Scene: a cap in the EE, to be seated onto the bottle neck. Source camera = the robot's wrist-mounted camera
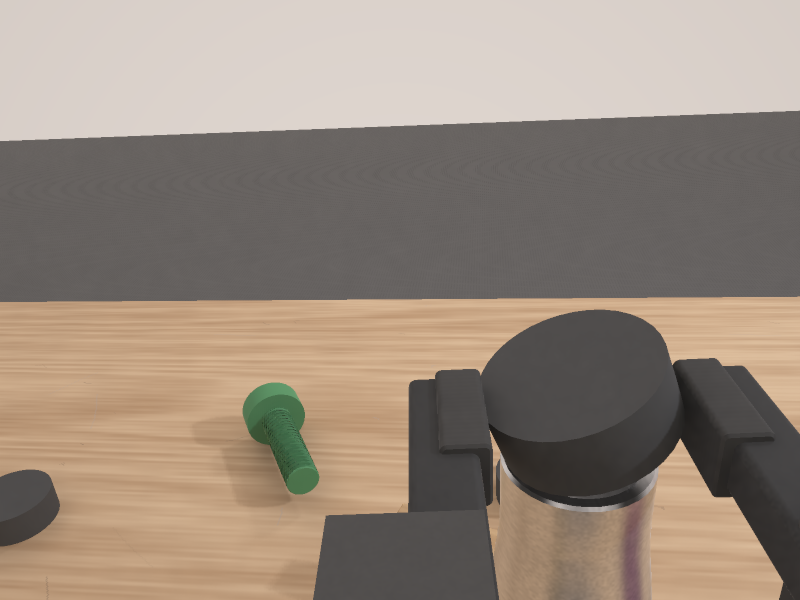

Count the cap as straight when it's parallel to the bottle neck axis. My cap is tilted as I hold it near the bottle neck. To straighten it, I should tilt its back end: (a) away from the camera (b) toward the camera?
a
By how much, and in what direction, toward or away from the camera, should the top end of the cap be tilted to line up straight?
10° away from the camera
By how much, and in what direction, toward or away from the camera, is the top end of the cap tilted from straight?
10° toward the camera
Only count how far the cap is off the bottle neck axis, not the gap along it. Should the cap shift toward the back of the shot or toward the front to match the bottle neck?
Toward the front
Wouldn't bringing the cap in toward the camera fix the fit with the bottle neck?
Yes
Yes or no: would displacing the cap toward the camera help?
Yes
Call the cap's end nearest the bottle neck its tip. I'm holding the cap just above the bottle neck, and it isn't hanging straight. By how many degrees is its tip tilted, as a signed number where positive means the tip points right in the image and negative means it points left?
18°
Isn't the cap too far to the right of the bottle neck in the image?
Yes
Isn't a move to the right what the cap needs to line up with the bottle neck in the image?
No
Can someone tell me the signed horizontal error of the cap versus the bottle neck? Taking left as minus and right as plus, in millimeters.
+1.7 mm
